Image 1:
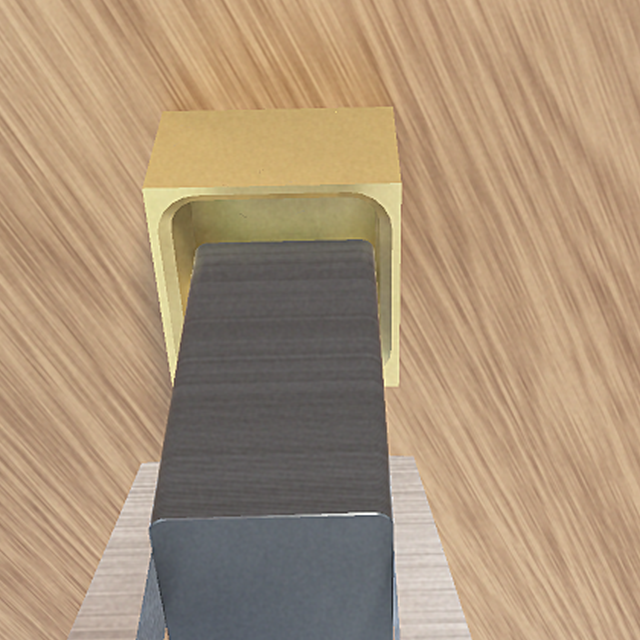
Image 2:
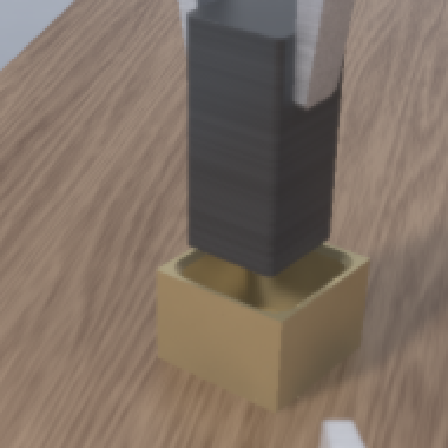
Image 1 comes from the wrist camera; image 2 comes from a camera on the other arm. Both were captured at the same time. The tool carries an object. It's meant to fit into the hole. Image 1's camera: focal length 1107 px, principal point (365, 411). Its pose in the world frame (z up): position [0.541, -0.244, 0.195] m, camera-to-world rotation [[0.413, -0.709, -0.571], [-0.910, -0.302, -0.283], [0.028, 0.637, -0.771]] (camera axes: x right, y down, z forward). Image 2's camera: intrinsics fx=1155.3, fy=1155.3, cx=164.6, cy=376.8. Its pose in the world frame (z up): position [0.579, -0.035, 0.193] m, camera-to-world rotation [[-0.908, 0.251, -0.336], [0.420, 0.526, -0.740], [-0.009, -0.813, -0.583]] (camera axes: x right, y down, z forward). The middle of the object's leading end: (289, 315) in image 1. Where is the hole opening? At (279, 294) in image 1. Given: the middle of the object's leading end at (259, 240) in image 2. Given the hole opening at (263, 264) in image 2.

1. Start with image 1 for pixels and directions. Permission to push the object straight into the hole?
Yes. It's lined up and straight, so slide it straight in.
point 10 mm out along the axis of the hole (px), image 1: (277, 326)
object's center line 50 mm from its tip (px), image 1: (280, 520)
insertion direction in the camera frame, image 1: [-0.03, -0.64, 0.77]
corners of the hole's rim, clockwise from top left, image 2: (173, 268), (250, 221), (353, 259), (278, 312)
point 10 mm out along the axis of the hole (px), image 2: (265, 232)
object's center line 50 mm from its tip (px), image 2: (265, 66)
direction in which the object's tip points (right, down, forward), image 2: [0.01, 0.81, 0.58]
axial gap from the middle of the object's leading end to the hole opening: 0.69 cm
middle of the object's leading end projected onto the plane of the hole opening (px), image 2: (258, 262)
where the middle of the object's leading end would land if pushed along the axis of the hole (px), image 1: (290, 293)

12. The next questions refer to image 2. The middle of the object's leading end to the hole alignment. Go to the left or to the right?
right

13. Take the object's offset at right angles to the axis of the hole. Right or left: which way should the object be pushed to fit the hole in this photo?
It should be pushed to the right.
